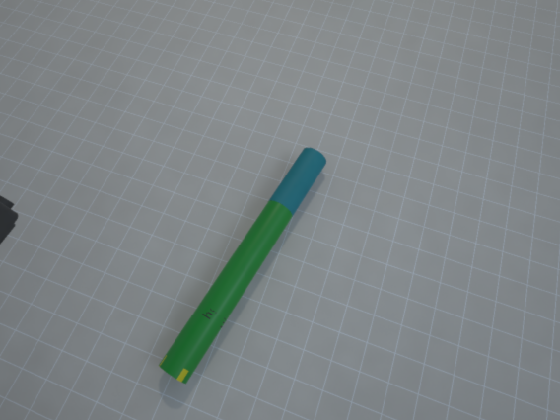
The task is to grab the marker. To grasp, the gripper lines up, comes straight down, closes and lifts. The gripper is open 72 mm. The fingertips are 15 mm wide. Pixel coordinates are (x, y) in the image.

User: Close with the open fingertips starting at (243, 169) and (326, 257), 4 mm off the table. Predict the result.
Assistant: It's held firmly, and lifts cleanly.
